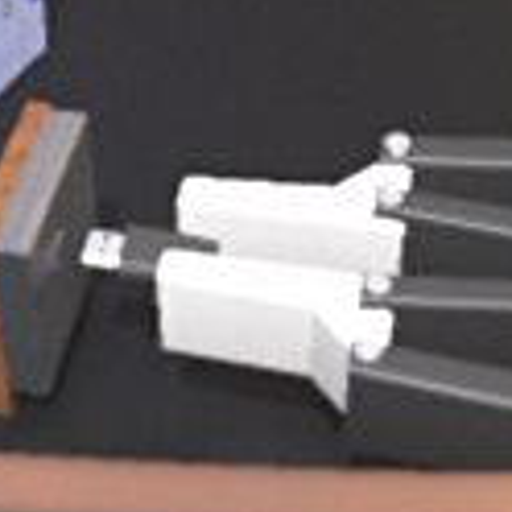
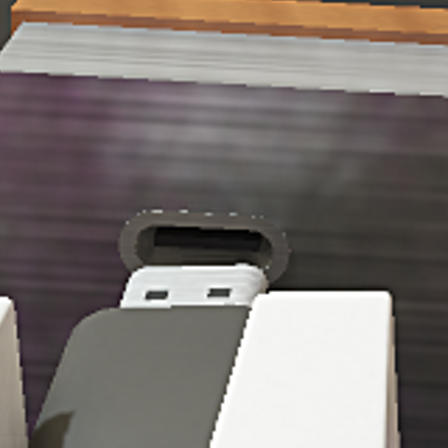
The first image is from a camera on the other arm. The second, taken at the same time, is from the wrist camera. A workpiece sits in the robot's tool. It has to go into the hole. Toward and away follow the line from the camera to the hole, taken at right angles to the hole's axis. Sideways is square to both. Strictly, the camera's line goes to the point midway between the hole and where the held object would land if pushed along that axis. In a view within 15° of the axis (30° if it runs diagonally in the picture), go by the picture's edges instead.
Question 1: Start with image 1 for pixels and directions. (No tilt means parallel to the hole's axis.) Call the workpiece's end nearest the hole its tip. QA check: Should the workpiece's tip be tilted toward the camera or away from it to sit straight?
The tip should be tilted 3° away from the camera.
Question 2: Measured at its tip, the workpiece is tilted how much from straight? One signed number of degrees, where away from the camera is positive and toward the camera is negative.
-3°
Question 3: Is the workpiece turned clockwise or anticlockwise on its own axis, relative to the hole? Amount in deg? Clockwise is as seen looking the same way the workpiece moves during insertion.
anticlockwise, 5°
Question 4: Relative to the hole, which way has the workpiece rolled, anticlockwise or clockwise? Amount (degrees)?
anticlockwise, 5°
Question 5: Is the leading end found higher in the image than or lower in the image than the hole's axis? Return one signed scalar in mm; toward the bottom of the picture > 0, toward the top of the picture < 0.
-1.5
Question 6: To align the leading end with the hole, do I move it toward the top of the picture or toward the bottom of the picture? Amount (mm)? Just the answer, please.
down, 1.5 mm
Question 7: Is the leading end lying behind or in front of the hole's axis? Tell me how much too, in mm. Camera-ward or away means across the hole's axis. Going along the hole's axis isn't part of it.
in front, 0.3 mm
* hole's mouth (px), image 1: [54, 250]
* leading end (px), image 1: [87, 247]
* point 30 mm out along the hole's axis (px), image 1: [205, 269]
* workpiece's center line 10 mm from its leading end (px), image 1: [137, 254]
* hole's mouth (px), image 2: [204, 249]
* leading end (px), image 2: [198, 282]
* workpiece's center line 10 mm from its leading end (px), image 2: [170, 380]
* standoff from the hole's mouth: 6.5 mm
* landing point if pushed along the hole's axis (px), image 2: [217, 231]
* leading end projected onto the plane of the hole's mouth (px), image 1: [54, 243]
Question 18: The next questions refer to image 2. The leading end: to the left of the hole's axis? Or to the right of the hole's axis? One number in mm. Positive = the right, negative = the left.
0.4
